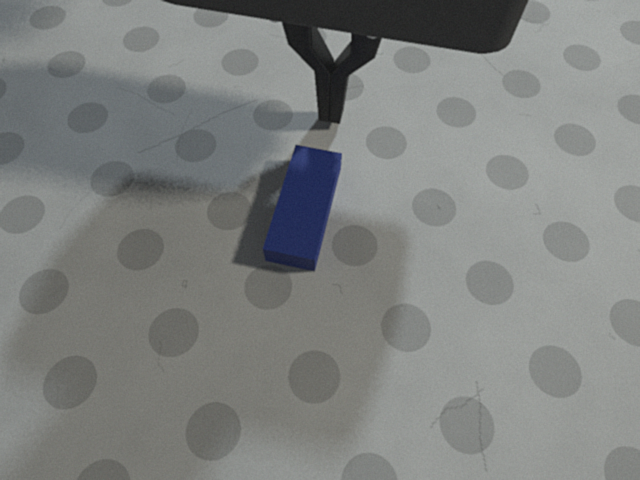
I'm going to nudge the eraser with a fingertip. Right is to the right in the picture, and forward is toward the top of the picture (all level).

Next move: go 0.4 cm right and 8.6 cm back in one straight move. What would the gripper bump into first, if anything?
The eraser
